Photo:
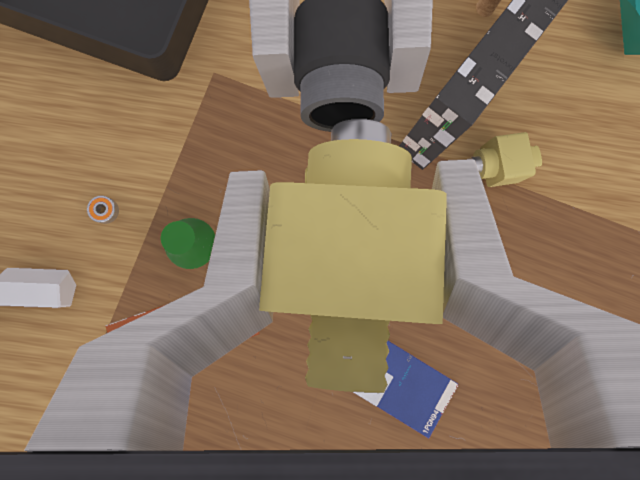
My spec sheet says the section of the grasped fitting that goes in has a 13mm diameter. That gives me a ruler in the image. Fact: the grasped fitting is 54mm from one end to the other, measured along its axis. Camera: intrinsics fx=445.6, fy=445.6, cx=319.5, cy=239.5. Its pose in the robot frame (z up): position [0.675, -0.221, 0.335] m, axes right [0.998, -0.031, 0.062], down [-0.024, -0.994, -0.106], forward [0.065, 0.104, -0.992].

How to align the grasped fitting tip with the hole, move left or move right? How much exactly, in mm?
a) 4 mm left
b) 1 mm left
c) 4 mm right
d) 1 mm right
a
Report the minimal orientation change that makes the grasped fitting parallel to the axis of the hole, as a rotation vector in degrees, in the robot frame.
[0, 0, 4]
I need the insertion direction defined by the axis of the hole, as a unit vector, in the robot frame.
[0.03, 1.00, -0.04]
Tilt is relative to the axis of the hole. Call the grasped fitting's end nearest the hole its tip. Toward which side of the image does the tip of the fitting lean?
Right
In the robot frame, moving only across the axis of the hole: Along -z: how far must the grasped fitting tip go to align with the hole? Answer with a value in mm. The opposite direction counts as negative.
0
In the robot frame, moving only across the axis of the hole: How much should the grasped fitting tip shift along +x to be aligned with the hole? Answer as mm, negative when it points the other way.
-4
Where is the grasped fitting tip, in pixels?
(361, 131)
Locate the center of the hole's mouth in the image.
(342, 116)
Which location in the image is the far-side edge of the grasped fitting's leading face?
(360, 141)
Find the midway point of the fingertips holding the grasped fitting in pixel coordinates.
(351, 194)
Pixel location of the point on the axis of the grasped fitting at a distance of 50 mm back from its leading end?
(346, 367)
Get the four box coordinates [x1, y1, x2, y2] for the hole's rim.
[311, 102, 373, 128]
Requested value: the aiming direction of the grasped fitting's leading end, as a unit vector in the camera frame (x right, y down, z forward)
[0.07, -0.99, 0.14]
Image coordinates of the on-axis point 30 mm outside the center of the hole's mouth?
(343, 252)
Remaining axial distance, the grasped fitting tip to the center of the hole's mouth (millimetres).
3 mm
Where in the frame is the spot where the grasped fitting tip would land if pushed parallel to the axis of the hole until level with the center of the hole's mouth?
(360, 116)
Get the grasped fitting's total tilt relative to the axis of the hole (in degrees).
4°
